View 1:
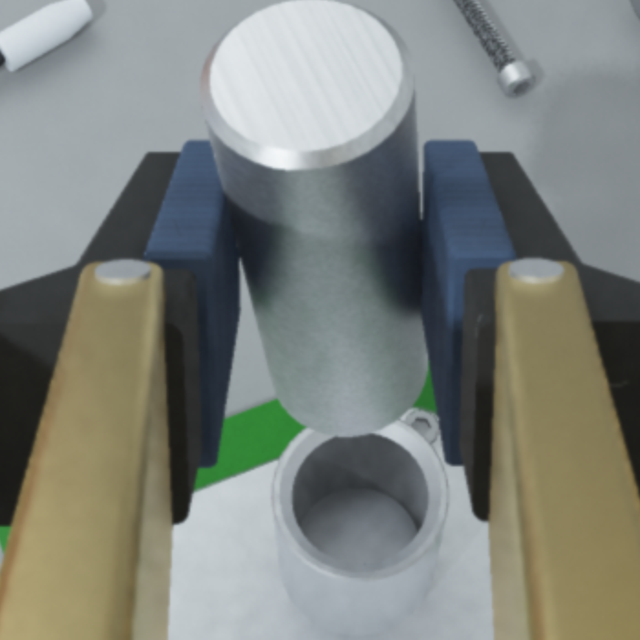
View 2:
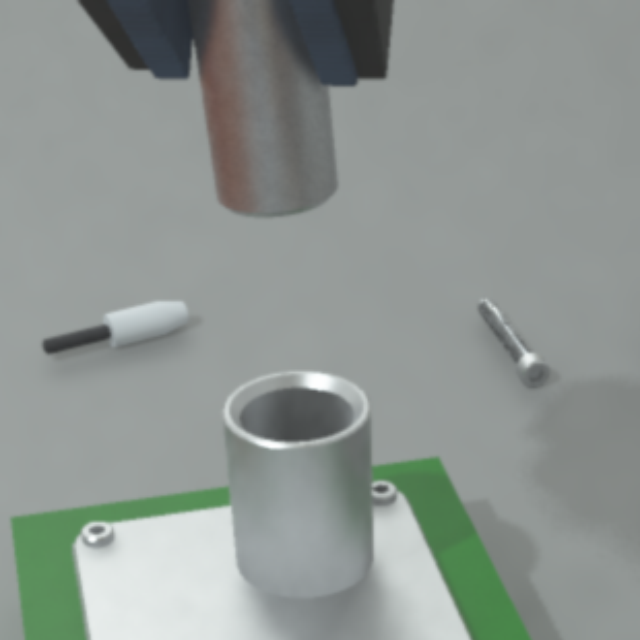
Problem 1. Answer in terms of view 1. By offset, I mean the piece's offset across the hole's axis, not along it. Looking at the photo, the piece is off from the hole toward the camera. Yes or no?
No
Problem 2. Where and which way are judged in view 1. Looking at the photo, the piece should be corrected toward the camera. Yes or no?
Yes
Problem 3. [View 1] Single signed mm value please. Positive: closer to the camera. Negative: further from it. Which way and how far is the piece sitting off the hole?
-4.1
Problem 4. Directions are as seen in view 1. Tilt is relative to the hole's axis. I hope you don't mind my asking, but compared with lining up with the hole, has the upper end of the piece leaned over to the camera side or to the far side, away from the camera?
Far side
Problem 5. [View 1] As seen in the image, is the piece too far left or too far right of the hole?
Too far left
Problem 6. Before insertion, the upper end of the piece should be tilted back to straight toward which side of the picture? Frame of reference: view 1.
Right
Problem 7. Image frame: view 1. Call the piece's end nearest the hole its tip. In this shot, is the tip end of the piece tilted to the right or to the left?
It's tilted to the right.
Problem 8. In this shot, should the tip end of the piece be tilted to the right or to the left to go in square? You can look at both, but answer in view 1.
It should be tilted to the left.
